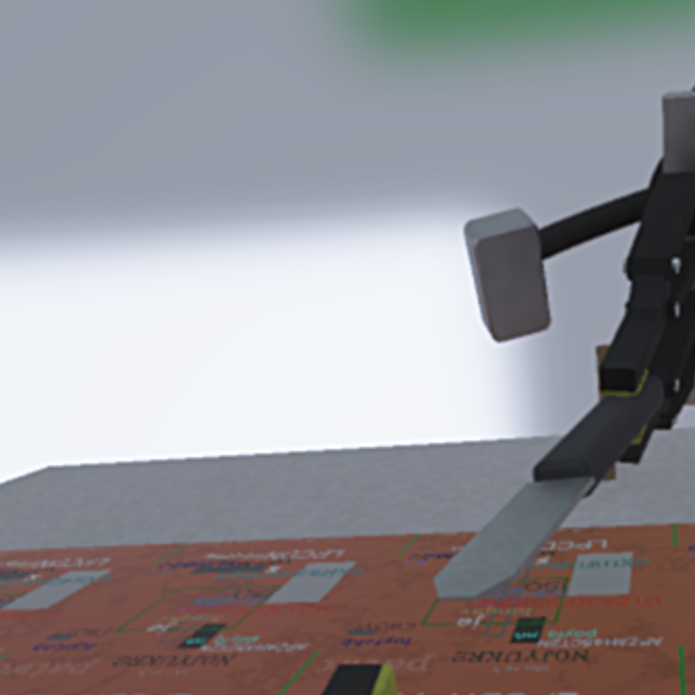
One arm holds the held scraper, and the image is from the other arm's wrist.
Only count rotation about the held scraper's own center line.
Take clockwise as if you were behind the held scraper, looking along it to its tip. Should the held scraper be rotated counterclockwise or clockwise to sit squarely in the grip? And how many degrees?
Counterclockwise, 12 degrees
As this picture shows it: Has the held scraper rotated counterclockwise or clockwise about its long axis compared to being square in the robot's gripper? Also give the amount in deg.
Counterclockwise, 12 degrees
